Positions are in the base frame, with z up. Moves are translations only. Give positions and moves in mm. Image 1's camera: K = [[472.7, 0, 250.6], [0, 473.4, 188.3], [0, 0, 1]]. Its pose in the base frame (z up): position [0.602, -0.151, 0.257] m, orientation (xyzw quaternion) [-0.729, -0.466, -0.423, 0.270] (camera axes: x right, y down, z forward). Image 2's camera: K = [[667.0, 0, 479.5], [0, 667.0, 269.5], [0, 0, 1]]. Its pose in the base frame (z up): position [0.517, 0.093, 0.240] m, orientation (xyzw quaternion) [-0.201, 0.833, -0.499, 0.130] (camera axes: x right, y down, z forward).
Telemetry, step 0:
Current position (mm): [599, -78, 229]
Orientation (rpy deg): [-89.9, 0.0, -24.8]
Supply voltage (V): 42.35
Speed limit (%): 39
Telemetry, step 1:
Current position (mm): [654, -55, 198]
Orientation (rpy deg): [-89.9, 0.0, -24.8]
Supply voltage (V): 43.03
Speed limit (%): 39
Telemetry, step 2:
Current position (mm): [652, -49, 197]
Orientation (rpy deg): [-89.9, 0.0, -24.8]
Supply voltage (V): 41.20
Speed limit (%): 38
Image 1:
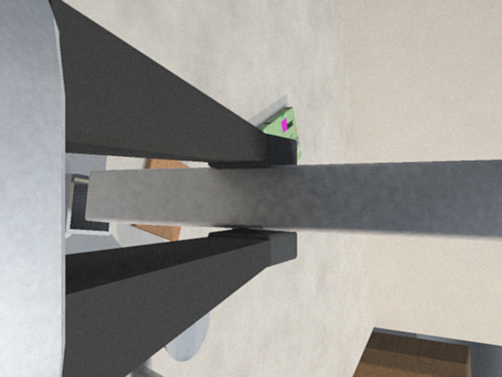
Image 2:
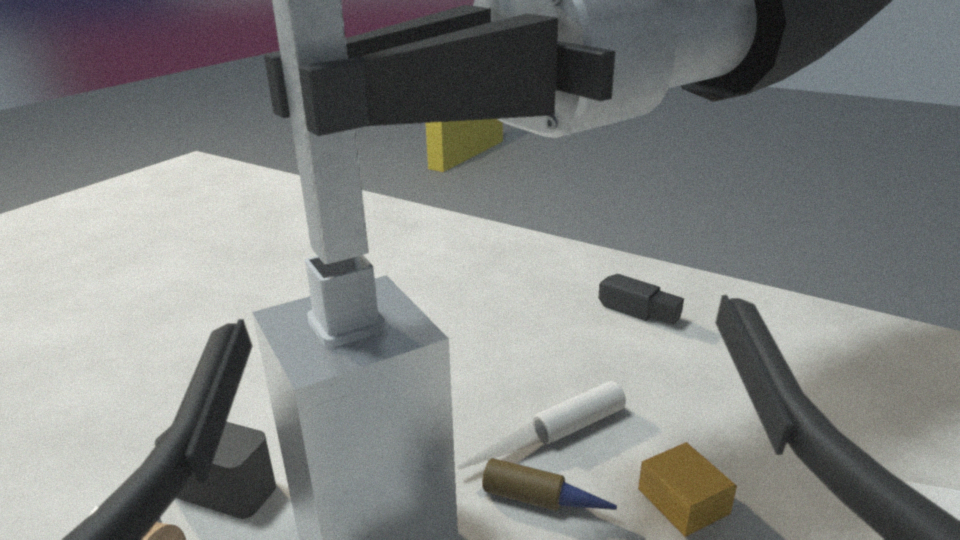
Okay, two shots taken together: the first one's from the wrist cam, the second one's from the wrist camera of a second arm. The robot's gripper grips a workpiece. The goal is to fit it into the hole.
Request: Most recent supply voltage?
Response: 41.20 V
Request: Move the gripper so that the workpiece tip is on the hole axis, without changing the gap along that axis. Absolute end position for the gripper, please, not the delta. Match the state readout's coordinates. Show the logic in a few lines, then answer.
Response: Now at [652, -49, 197]
Move by [2, -1, 0]
x: 652 + 2 = 654
y: -49 - 1 = -50
z: 197 + 0 = 197
So: [654, -50, 197]
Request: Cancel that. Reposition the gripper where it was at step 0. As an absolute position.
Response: [599, -78, 229]
